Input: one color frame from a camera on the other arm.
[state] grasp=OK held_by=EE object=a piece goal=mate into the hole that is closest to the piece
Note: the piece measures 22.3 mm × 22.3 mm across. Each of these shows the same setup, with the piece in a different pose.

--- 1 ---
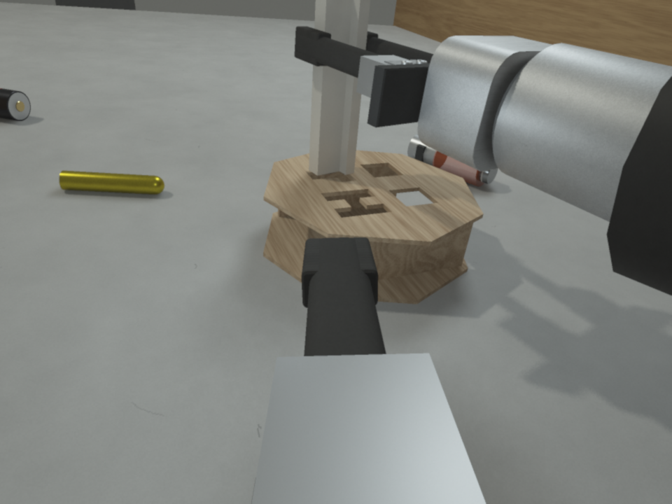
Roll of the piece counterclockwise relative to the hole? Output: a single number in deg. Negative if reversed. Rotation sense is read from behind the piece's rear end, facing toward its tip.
12.7
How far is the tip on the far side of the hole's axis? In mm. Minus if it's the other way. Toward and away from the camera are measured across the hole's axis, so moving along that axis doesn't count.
2.2
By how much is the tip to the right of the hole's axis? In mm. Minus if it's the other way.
-0.4
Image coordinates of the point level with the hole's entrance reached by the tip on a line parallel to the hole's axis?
(328,172)
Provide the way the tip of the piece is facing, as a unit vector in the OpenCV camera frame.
[-0.07, 0.85, 0.52]

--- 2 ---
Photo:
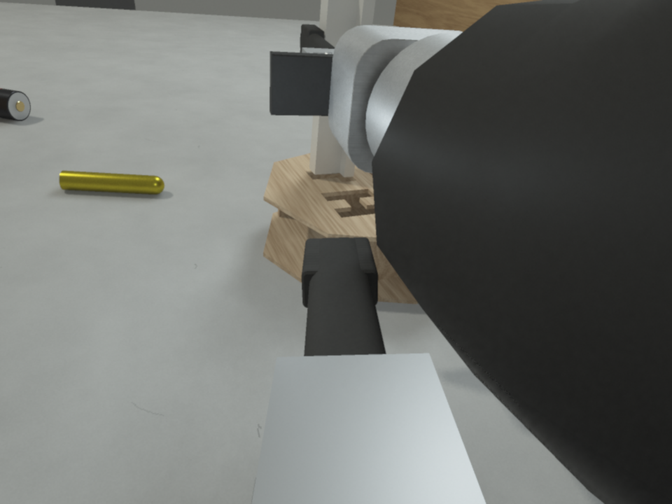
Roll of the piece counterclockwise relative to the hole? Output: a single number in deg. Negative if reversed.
0.0
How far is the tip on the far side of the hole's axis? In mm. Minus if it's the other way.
-0.5
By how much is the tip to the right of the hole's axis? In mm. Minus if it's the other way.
0.2
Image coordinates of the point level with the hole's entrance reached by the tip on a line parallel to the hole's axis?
(328,174)
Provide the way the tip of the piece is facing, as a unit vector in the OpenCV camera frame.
[-0.09, 0.84, 0.53]

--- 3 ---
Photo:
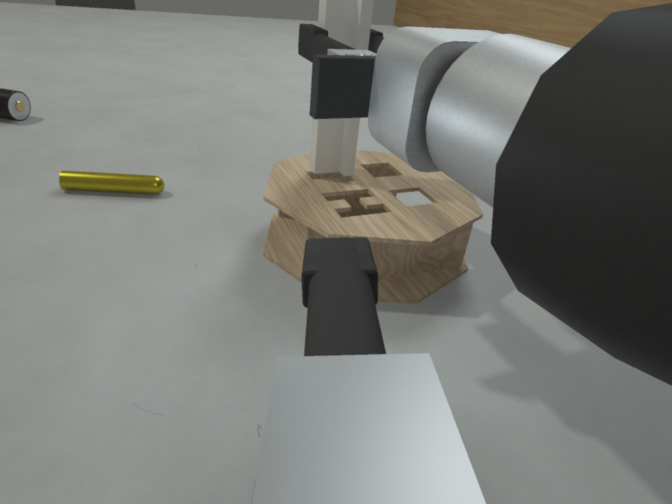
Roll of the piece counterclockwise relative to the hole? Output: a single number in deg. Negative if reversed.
0.0
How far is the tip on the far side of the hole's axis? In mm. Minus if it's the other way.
0.0
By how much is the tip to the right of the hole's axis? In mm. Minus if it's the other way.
0.0
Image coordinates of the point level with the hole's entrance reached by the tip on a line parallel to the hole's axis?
(328,173)
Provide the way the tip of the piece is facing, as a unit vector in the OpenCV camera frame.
[-0.09, 0.84, 0.53]

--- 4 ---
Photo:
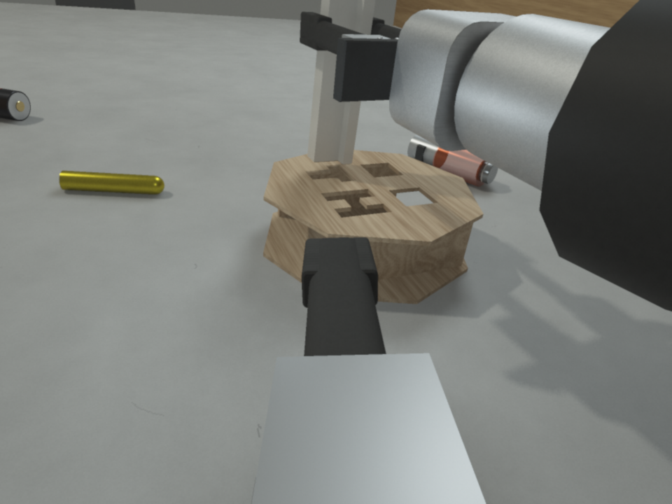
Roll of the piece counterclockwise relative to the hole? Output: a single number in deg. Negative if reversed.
4.3
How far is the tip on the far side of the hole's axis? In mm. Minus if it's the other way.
5.5
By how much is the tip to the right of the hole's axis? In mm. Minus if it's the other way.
-1.7
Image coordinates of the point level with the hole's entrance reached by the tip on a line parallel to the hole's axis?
(326,170)
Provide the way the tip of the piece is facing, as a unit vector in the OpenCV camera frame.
[-0.12, 0.85, 0.52]

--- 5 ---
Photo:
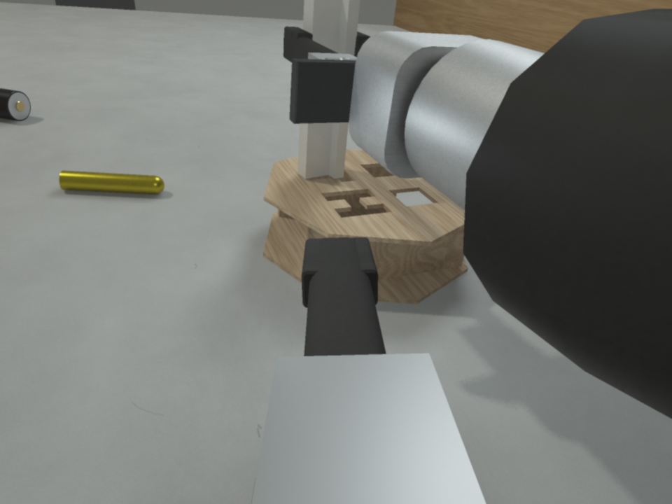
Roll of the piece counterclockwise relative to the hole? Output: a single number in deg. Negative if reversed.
9.6
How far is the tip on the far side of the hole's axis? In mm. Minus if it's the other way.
-2.8
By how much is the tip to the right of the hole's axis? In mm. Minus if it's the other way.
-6.6
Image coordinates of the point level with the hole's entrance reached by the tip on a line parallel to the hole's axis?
(317,174)
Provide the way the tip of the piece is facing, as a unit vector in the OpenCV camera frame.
[-0.08, 0.84, 0.53]

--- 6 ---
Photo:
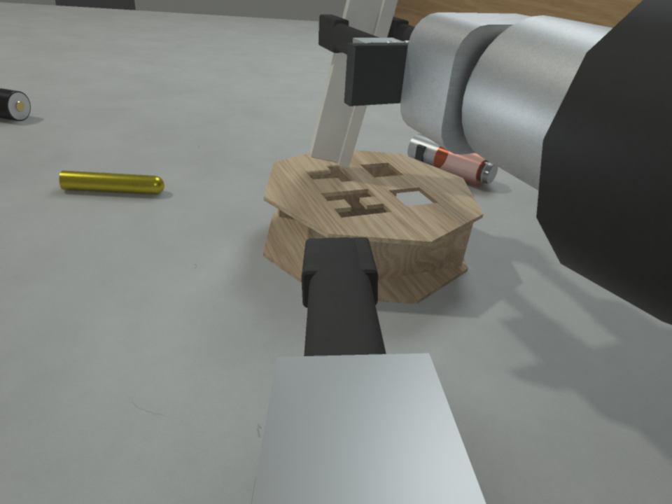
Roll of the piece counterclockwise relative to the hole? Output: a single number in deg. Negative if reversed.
-14.4
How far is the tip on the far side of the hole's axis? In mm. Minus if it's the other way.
2.7
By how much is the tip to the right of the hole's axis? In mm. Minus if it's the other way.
-1.3
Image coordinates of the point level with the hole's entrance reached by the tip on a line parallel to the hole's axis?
(326,171)
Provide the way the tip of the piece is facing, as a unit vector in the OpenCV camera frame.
[-0.26, 0.85, 0.46]

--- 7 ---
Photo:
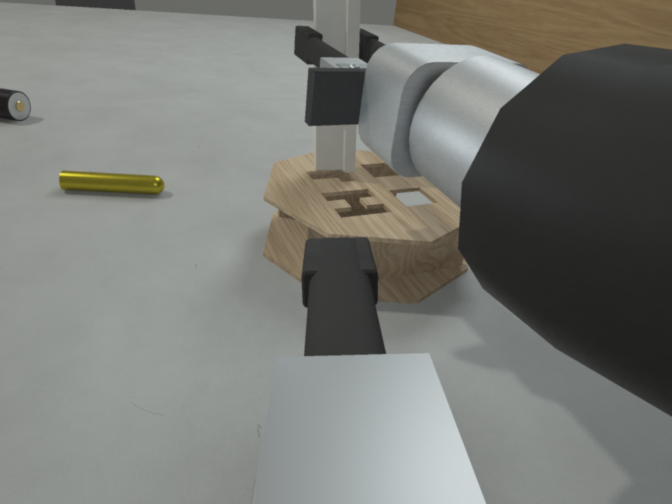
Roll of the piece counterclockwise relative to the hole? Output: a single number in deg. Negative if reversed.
-12.3
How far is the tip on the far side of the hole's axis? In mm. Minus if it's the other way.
1.8
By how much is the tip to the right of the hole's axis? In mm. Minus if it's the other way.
2.4
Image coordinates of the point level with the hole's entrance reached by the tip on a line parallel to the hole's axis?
(332,173)
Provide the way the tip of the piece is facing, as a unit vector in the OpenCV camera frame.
[-0.02, 0.92, 0.39]

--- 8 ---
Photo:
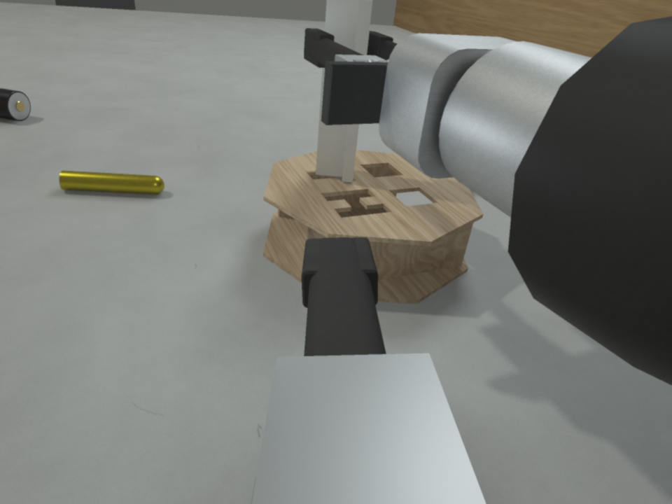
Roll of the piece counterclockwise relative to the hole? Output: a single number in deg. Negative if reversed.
-25.2
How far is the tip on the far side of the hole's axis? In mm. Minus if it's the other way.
-0.5
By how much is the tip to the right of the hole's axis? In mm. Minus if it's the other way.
3.5
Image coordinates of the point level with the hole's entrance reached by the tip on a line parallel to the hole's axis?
(334,174)
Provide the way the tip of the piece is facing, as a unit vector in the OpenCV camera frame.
[-0.08, 0.84, 0.54]
